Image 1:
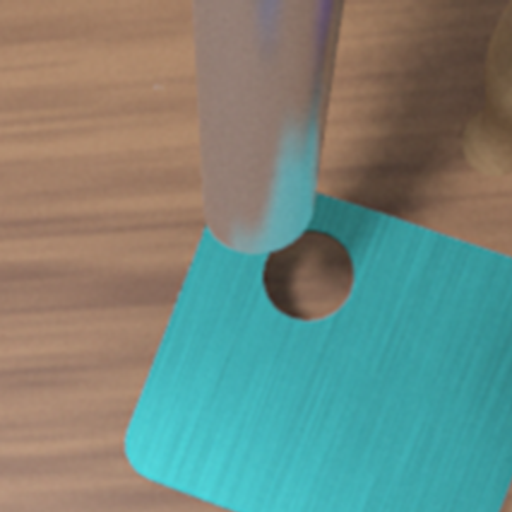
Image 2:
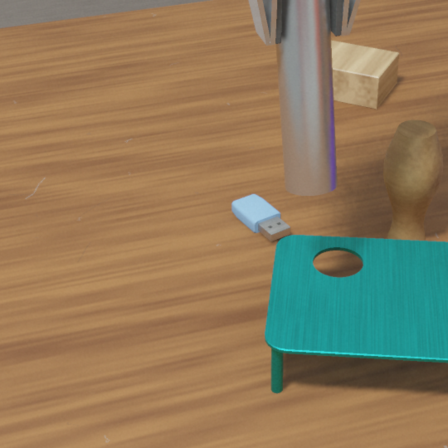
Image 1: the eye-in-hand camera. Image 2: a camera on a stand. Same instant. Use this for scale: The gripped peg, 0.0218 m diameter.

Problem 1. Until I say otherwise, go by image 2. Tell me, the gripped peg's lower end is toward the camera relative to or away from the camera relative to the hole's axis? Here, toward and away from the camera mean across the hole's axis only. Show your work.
Image 2: lower end at (311, 185), hole at (338, 262)
Image 1: lower end at (258, 203), hole at (308, 275)
Let g be the gap along the axis, d the offset away from image 2's camera, and s the offset to the right in image 2
s ≈ -12.8 mm
In image 2 it looks 31.1 mm out along the axis: 0.8 g + 0.59 d + 0.01 s = 31.1
In image 1 it looks 10.7 mm out along the axis: 0.35 g + 0.93 d - 0.08 s = 10.7
Solving: g = 43.4 mm, d = -5.9 mm
=> toward
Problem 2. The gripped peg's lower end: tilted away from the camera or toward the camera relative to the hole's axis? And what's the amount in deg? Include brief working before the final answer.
Lower end at (311, 185)
50 mm back along its center line: (304, 68)
If it were straight, that would be at (314, 76)
The difference has a component of 9.9 px away from the camera
At about 1.14 px/mm, that's 9.9 / 1.14 = 8.7 mm
Its back end leans asin(8.7 / 50) = 10° that way, so its lower end points toward the camera
=> toward, 10°
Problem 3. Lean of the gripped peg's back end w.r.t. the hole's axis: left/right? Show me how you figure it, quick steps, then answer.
Lower end at (311, 185)
50 mm back along its center line: (304, 68)
If it were straight, that would be at (314, 76)
The difference has a component of 10.2 px left
At about 2.56 px/mm, that's 10.2 / 2.56 = 4.0 mm
Its back end leans asin(4.0 / 50) = 5° that way, so its lower end points right
=> left
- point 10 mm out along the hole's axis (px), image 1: (312, 259)
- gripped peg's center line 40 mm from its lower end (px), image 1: (265, 37)
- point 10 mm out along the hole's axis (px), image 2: (339, 243)
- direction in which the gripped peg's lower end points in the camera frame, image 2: [0.08, 0.90, 0.42]
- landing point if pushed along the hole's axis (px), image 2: (308, 268)
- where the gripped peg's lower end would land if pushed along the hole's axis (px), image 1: (250, 281)
